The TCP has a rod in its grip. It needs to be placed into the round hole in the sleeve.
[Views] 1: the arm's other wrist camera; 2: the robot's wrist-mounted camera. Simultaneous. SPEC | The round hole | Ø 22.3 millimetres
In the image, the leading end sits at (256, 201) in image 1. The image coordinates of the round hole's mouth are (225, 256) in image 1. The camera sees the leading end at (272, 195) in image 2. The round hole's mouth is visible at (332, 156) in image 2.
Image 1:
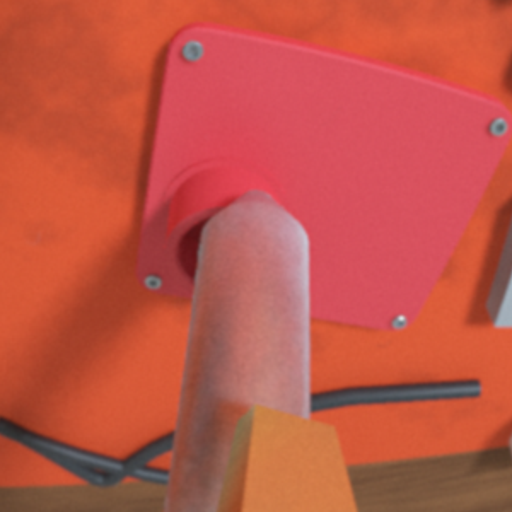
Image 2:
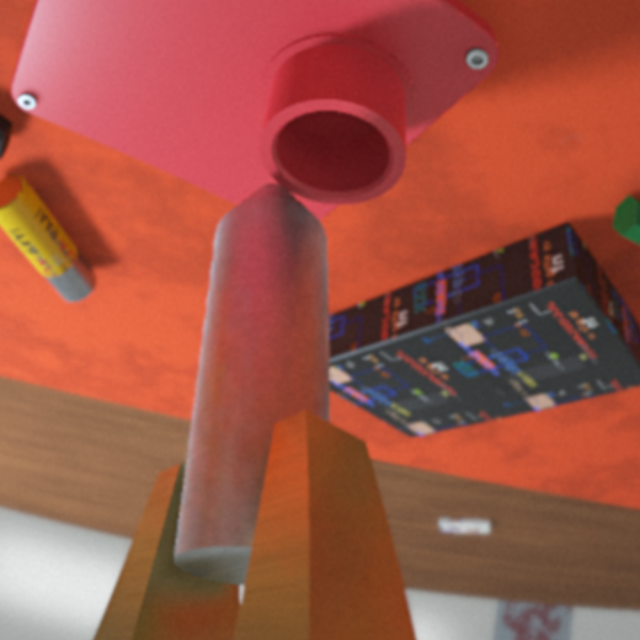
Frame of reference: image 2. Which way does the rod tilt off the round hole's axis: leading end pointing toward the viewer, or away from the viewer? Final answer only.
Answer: away
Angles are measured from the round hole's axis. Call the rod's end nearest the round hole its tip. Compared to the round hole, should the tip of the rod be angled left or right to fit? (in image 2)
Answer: Right.
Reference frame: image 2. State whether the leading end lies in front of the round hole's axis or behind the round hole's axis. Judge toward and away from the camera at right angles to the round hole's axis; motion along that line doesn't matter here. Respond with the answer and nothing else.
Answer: behind
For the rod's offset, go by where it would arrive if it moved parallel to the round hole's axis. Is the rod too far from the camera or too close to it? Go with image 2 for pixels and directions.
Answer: Too far from the camera, by 13.6 mm.
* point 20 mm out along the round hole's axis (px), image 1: (225, 315)
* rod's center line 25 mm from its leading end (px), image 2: (268, 286)
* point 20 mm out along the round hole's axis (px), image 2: (323, 236)
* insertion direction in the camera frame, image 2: [0.22, -0.88, 0.43]
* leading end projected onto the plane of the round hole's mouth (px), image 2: (273, 193)
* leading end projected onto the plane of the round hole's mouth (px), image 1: (256, 200)
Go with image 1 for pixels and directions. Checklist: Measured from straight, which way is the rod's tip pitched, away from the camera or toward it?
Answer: The tip is pitched 8° toward the camera.
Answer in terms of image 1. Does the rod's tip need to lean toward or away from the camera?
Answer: It needs to lean away from the camera.
